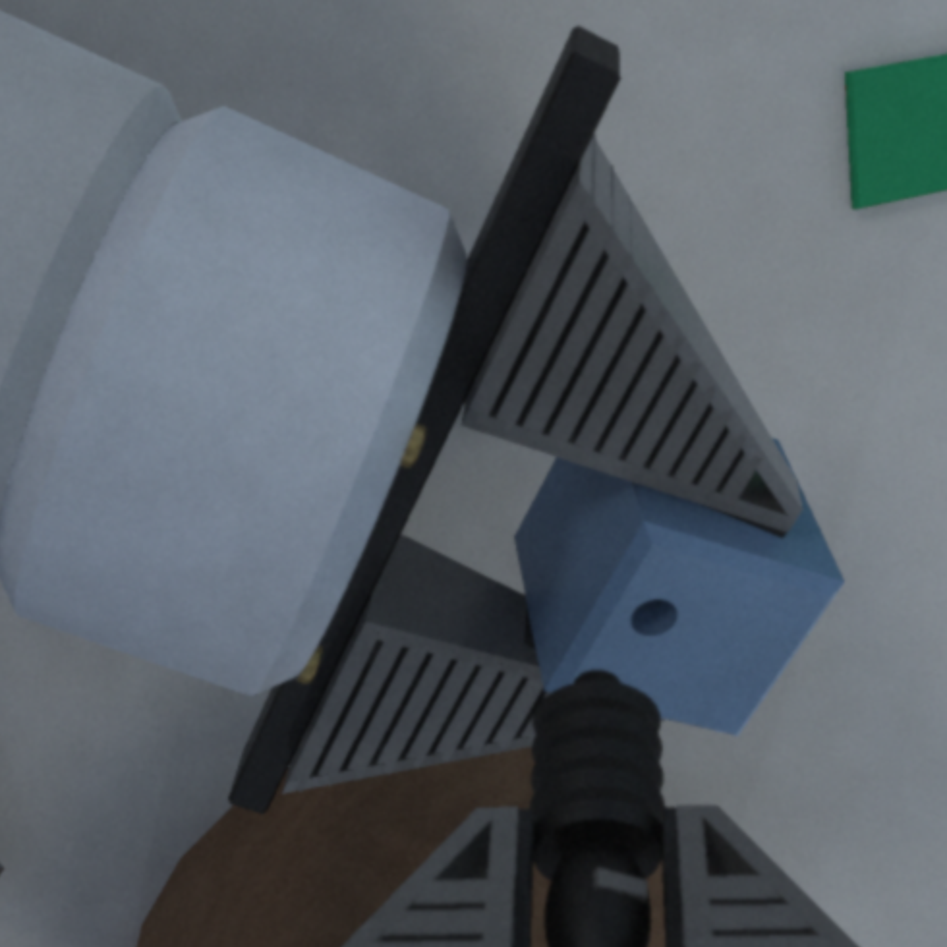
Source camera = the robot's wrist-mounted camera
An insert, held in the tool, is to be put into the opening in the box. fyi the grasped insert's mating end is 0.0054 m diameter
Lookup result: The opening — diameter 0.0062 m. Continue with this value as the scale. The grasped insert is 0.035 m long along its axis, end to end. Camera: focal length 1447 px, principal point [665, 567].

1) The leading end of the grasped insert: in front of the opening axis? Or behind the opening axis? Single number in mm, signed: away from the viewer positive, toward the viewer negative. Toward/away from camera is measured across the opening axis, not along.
-16.3

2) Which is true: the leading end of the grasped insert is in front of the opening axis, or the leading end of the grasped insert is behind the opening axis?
In front

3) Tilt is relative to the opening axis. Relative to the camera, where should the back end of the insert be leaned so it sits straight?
Toward the camera

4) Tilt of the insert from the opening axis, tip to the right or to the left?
Right

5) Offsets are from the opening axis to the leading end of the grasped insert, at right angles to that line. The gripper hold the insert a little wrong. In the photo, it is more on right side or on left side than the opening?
Left side

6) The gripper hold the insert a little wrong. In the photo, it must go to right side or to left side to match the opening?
Right side
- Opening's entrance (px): [654, 617]
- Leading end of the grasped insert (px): [596, 685]
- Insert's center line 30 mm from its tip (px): [598, 932]
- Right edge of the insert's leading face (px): [621, 682]
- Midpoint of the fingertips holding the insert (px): [597, 830]
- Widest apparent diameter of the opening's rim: 48 px
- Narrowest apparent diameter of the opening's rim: 36 px
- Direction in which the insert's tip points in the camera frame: [-0.04, -0.70, 0.71]
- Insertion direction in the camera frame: [-0.20, -0.62, 0.76]
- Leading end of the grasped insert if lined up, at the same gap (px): [697, 764]
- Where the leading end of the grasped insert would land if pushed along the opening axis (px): [561, 539]
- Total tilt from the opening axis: 11 degrees
